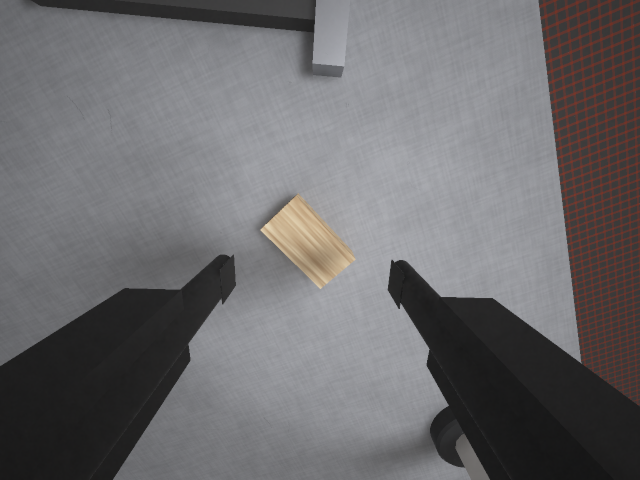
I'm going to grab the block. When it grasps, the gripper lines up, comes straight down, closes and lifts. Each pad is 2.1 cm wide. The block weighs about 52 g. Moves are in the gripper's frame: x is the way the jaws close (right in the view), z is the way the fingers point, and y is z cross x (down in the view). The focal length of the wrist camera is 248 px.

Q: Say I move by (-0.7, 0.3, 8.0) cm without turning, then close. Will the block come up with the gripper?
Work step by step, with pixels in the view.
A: Open fingertips: (254, 238) and (357, 242)
Their height above the table: 1.5 cm
Way in: clear.
The fingers overlap it by 1.0 cm from their tips.
Width at the pads: 5.7 cm
Once gripped, the pads press on it about 10° from head-on.
Weight: about 52 g
Center of mass: (309, 241), 0.2 cm horizontally from the middle of where it's gripped
The pads can hold that.
Answer: Yes.

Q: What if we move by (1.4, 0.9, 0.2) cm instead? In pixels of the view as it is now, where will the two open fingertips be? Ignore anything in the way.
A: (259, 283) and (408, 287)

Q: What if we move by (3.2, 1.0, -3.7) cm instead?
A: (277, 319) and (470, 324)

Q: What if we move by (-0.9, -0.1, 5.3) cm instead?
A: (244, 243) and (361, 247)

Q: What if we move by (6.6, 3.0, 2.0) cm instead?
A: (335, 300) and (464, 303)
